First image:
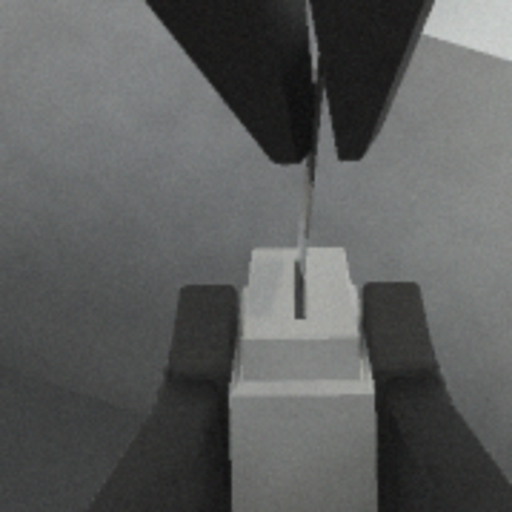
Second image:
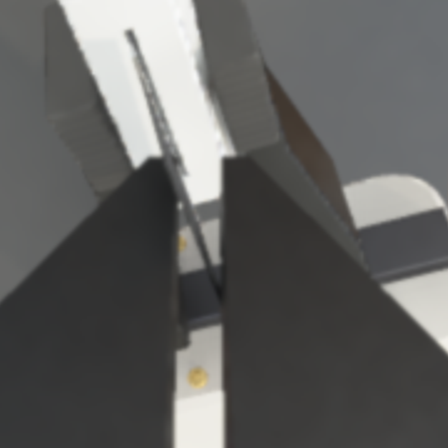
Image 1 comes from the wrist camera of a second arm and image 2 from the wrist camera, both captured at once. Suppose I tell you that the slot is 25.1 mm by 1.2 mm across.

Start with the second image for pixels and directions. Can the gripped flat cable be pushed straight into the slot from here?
No. Tilt the gripped flat cable's back end 5.9° left and 7.7° away from the camera, pivoting on its leading end. Then slide it straight in.
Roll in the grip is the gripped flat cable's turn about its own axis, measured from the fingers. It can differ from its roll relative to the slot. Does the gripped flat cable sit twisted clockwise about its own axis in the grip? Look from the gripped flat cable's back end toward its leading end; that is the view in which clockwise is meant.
no
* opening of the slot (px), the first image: (299, 286)
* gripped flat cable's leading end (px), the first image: (300, 256)
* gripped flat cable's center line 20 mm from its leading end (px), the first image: (318, 93)
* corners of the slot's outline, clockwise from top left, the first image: (294, 258), (303, 258), (305, 318), (294, 318)
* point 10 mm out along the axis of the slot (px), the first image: (297, 205)
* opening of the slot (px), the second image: (159, 111)
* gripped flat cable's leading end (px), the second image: (162, 127)
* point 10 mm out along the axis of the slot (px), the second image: (162, 155)
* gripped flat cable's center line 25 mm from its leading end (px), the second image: (197, 237)
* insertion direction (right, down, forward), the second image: [-0.09, -0.68, 0.72]
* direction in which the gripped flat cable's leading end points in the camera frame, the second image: [-0.19, -0.57, 0.80]
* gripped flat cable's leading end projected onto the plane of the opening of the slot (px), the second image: (161, 112)
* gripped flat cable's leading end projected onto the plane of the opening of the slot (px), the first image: (301, 286)
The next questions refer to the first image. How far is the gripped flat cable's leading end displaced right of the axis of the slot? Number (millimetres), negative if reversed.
0
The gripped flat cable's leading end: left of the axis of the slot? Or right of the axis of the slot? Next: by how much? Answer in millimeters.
0 mm
